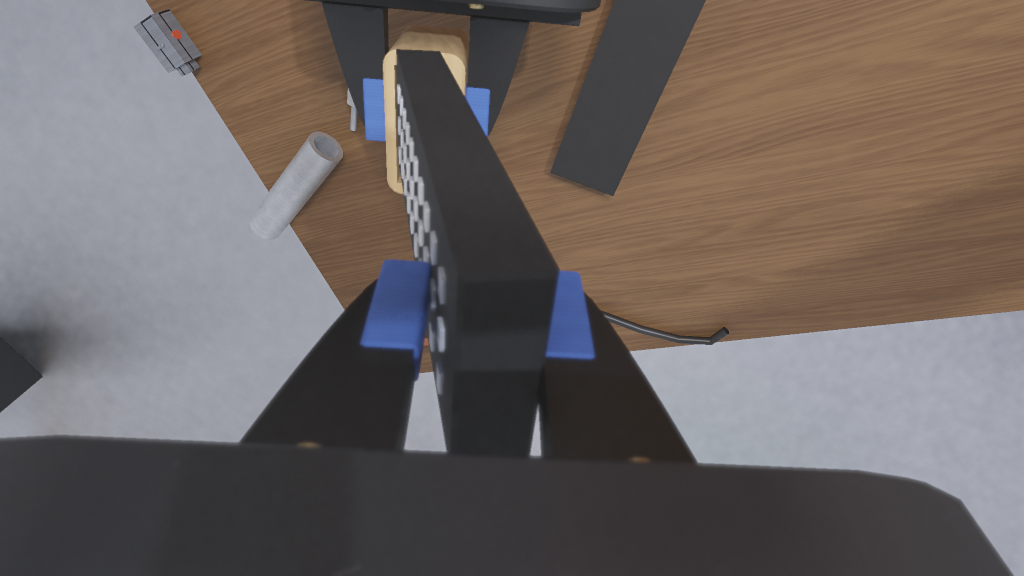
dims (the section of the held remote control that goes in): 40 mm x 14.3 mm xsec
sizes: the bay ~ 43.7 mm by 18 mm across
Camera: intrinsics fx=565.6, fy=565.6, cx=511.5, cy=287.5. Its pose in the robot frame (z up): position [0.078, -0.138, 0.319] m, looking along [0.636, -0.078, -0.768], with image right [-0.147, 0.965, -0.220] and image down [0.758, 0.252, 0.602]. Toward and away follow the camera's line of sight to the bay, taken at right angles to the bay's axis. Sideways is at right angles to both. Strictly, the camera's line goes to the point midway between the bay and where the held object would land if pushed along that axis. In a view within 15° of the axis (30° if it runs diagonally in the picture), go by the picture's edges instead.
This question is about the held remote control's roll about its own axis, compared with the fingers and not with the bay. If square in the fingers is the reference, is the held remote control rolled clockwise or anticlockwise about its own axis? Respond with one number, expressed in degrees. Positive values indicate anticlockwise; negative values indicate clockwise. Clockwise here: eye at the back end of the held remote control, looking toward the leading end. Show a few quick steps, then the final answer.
Across its leading end, its midline runs from x=399, y=109 to x=436, y=110
Square in the fingers, that would run from x=399, y=109 to x=436, y=110
So it's rolled about 0°
=> 0

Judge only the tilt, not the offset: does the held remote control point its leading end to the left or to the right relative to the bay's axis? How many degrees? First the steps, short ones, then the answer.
Leading end at x=418, y=110
50 mm back along its center line: x=434, y=165
If it were straight, that would be at x=396, y=165
The difference has a component of 35.3 px to the right
At about 3.7 px/mm, that's 35.3 / 3.7 = 9.5 mm
Its back end leans asin(9.5 / 50) = 11° that way, so its leading end points to the left
=> left, 11 deg

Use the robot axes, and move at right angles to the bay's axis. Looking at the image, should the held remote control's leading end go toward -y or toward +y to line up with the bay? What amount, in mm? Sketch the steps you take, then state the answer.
Move to the right ≈ 3.0 mm, along [0.28, 0.94, -0.19]
Move further from the camera ≈ 8.2 mm, along [0.96, -0.25, 0.16]
y: 3.0 × 0.94 + 8.2 × -0.25 = 0.8 mm
=> +y, 0.8 mm

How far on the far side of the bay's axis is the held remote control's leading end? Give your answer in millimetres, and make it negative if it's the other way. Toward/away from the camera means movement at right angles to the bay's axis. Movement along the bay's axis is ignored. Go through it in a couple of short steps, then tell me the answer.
Leading end at x=418, y=110, bay at x=420, y=129
Gap along the axis ≈ 5.7 mm
Pushed straight in, it lands at x=420, y=105
Its miss has a component of 21.8 px nearer to the camera
Scale that way ≈ 2.67 px/mm
Offset = 21.8 / 2.67 = 8.2 mm
=> -8.2

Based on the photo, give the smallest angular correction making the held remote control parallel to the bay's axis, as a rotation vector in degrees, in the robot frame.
[12, 1, 1]

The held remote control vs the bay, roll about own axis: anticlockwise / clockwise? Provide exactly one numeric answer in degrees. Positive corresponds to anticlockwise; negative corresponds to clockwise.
0

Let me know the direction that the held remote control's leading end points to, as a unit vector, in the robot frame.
[0.12, -0.42, -0.90]
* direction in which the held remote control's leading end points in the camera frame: [-0.22, -0.56, 0.80]
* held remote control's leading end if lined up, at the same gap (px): x=418, y=134
